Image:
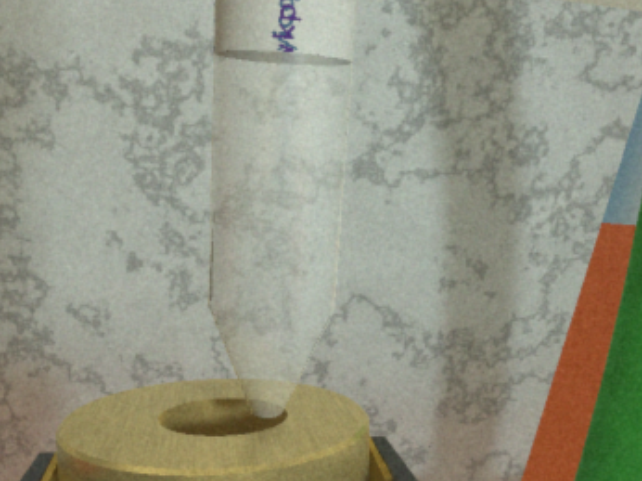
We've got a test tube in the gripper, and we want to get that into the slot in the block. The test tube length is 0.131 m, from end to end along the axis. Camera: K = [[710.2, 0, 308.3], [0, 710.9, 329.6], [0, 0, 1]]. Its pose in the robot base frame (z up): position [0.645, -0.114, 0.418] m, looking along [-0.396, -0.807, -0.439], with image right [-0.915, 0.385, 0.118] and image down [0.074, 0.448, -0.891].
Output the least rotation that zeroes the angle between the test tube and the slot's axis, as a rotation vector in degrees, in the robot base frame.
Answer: [7, 1, 0]
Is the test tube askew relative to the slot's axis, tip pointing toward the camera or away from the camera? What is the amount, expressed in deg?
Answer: away, 6 degrees
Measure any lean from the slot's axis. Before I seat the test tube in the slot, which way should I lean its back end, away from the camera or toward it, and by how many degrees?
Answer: Away from the camera, by 6 degrees.
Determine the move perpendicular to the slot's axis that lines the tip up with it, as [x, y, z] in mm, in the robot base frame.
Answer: [6.5, -7.7, -2.4]
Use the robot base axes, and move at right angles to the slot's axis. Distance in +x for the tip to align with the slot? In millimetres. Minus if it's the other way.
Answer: +6.5
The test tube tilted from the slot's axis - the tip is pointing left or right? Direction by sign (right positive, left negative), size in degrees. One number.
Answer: -3
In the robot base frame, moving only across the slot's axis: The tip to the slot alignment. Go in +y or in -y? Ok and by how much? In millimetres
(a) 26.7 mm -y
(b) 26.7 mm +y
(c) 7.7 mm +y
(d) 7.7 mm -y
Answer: d
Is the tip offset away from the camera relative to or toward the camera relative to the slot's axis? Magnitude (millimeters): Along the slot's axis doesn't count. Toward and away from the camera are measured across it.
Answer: toward, 5.6 mm
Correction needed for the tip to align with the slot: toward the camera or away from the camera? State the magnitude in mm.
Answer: away, 5.6 mm
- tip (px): (266, 411)
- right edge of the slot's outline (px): (287, 413)
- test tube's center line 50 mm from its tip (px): (279, 151)
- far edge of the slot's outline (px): (224, 398)
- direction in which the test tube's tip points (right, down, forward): [-0.06, 0.96, 0.28]
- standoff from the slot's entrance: 2.2 mm
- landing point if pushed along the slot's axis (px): (266, 422)
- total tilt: 7 degrees
